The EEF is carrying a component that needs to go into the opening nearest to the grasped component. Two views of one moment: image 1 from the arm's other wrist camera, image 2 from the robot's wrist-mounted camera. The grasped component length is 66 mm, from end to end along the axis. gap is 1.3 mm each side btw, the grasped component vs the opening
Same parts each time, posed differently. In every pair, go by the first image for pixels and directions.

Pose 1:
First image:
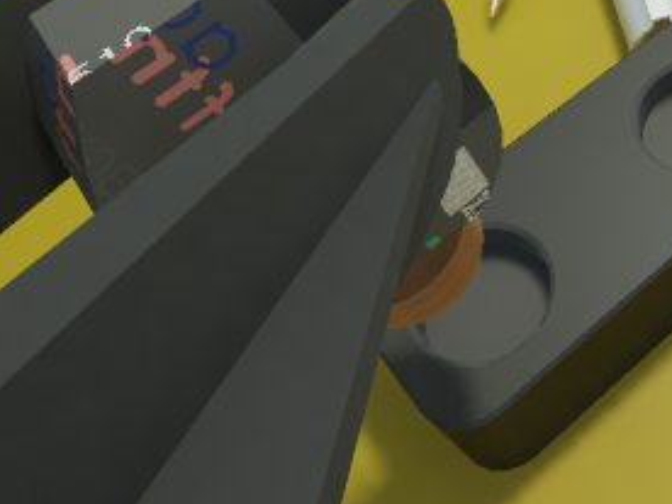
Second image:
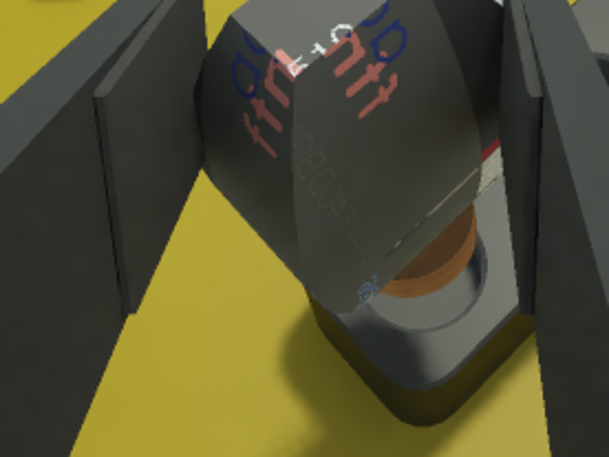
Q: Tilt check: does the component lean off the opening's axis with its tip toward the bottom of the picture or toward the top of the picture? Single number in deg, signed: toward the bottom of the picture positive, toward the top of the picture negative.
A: 0
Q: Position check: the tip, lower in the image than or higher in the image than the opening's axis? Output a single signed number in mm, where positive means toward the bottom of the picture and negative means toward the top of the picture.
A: 7

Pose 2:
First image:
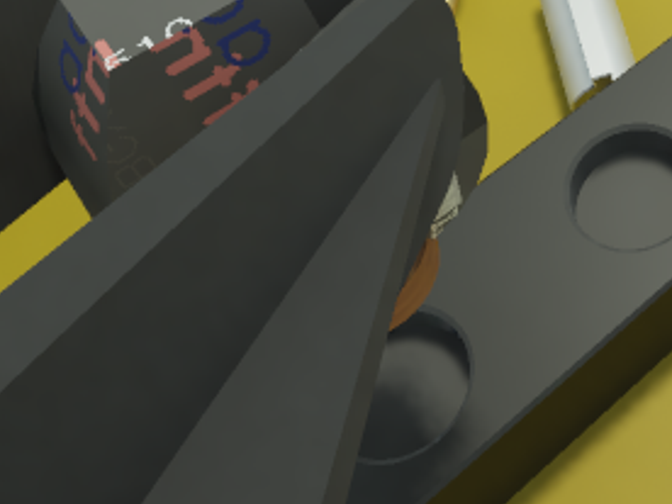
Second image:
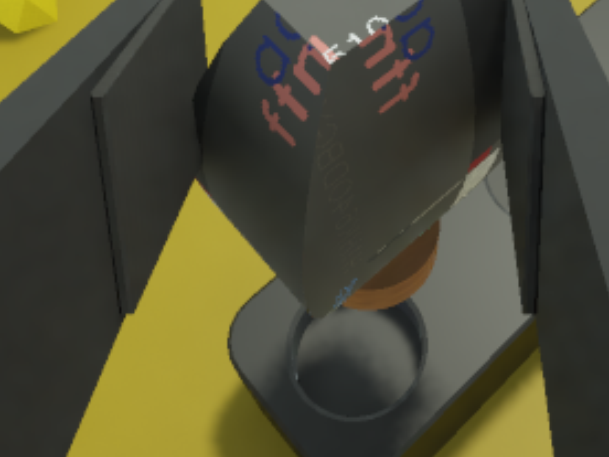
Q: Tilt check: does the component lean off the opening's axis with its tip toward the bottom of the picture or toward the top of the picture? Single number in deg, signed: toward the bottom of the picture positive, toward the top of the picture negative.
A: 2
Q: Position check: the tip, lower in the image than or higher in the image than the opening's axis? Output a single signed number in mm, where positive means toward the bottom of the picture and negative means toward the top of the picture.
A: -5

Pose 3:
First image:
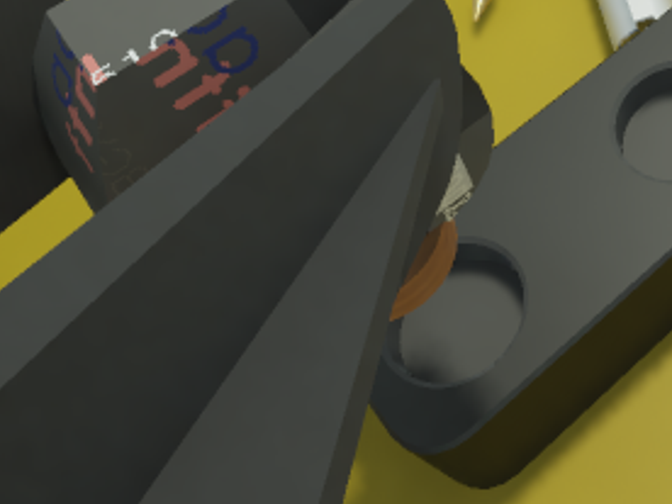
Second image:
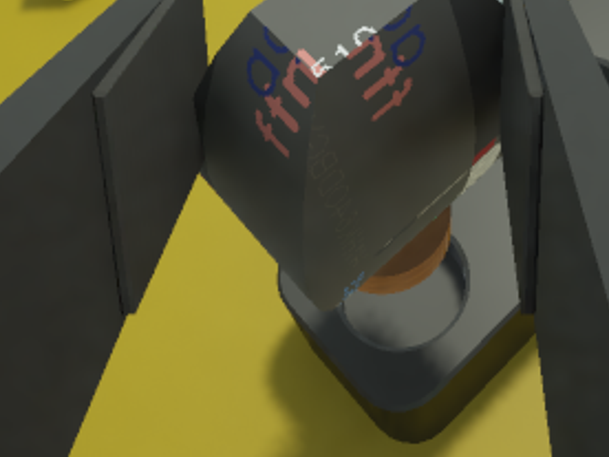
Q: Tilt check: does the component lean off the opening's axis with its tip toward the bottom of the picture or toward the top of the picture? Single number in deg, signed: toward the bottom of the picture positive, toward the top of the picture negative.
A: 0
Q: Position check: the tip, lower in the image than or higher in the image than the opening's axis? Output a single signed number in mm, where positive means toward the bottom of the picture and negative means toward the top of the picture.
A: 2

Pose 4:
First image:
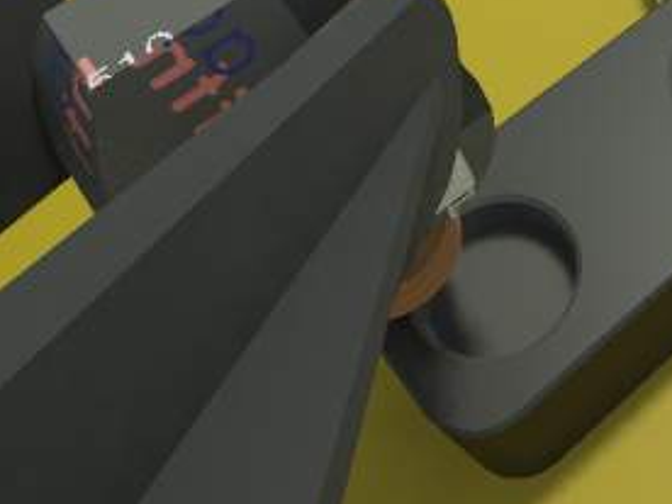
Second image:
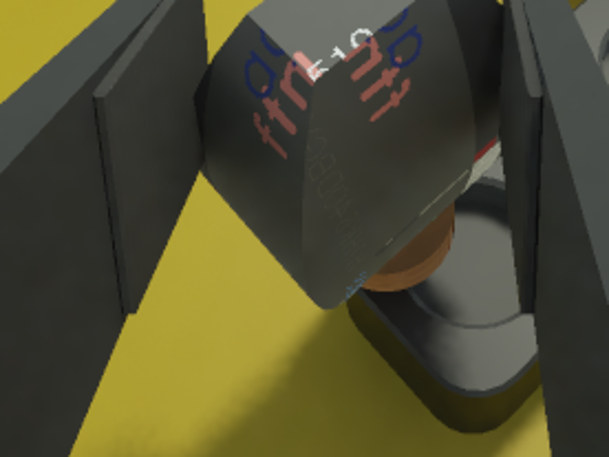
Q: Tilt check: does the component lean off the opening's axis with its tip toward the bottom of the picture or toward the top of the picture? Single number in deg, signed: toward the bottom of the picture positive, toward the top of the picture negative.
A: 0
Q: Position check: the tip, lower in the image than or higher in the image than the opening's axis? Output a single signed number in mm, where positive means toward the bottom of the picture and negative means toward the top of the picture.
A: -1

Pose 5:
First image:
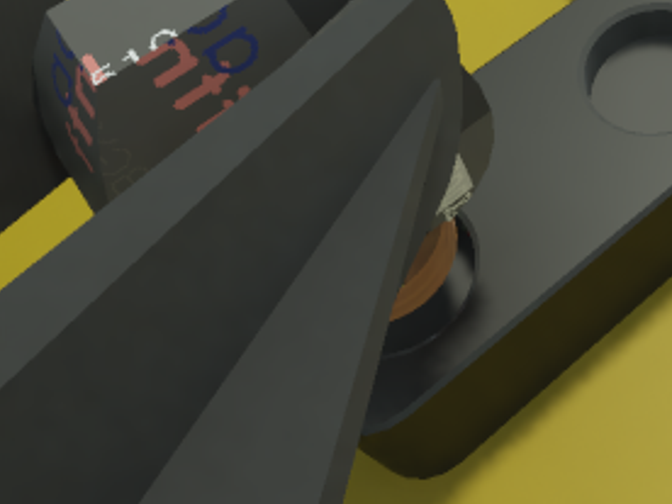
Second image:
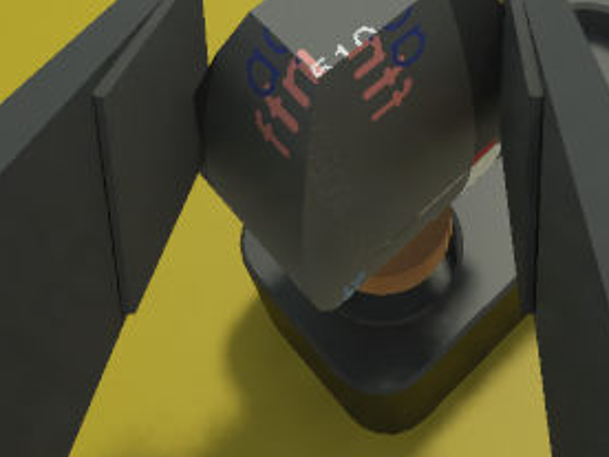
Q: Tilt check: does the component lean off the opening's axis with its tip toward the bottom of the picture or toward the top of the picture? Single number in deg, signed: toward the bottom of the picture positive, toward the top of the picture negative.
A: 0
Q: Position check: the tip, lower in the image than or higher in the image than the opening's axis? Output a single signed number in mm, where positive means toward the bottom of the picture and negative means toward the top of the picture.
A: -1
